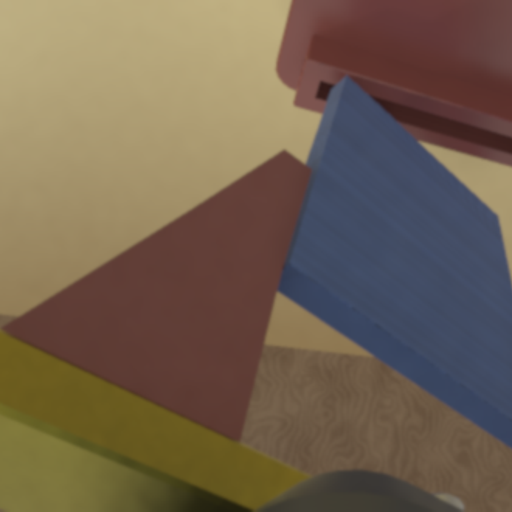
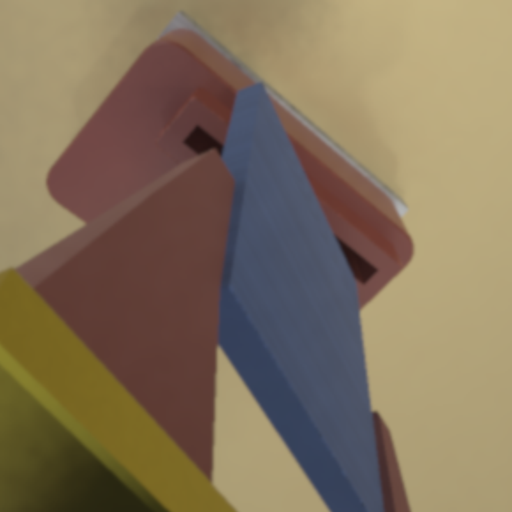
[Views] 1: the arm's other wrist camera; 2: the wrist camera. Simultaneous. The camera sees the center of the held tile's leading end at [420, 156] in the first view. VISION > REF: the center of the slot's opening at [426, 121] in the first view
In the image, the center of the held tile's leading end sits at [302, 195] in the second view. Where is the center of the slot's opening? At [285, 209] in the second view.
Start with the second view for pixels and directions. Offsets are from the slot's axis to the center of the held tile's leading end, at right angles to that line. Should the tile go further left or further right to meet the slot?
left
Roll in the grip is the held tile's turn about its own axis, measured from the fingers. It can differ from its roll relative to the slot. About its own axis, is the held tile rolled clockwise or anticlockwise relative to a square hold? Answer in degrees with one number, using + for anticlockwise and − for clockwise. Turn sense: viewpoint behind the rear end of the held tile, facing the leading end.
-3
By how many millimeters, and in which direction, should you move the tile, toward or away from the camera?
6.4 mm away from the camera
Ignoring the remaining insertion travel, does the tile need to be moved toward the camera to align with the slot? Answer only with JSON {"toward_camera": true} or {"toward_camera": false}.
{"toward_camera": false}
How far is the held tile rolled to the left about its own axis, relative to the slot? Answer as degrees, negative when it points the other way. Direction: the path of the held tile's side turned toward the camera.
-26
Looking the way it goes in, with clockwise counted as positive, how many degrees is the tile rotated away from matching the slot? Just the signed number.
+26
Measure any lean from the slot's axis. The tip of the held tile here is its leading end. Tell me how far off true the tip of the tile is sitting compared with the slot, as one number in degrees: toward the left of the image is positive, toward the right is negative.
-3°
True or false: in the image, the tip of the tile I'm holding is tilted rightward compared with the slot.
True
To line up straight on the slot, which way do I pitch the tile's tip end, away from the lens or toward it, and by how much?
Away from the lens, 10°
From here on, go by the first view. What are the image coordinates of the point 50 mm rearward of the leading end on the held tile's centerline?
[421, 279]
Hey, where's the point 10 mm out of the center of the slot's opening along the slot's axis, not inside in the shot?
[427, 143]
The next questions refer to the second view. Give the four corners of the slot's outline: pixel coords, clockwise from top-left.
[197, 124], [379, 270], [363, 285], [181, 142]
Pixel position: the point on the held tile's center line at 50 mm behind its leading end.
[303, 335]
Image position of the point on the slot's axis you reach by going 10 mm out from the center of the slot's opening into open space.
[286, 224]
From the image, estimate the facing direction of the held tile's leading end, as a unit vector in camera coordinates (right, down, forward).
[0.00, -0.51, 0.86]
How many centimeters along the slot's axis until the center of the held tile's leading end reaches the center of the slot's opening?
0.71 cm
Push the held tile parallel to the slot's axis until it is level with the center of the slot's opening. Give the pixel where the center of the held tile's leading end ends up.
[301, 186]
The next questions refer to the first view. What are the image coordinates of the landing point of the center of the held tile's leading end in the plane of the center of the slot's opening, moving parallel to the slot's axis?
[420, 141]
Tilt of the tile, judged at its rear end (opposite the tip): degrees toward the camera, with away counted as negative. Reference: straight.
11°
